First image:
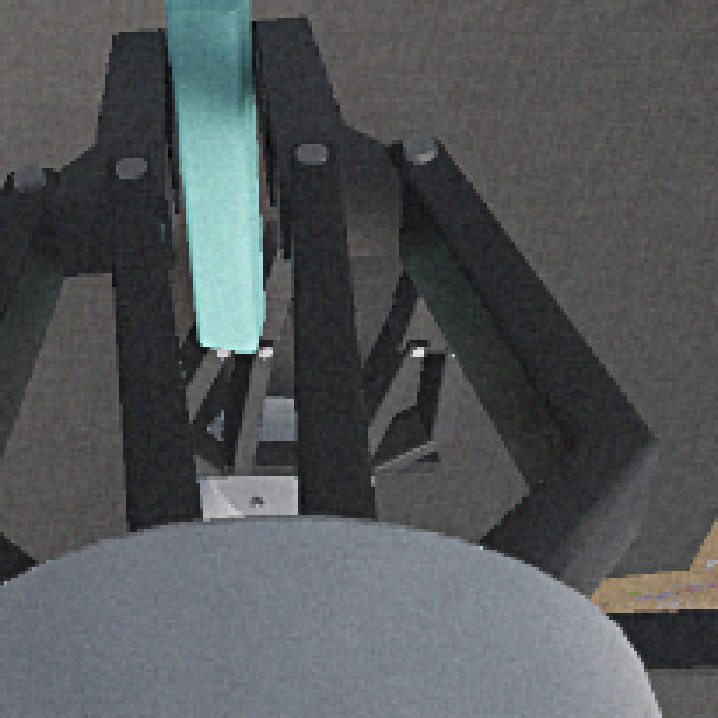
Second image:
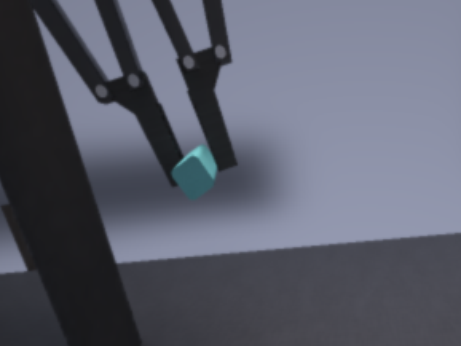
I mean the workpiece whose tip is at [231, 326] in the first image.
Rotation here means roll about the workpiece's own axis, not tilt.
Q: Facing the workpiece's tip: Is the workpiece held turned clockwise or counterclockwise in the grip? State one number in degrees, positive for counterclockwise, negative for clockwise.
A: 15.1
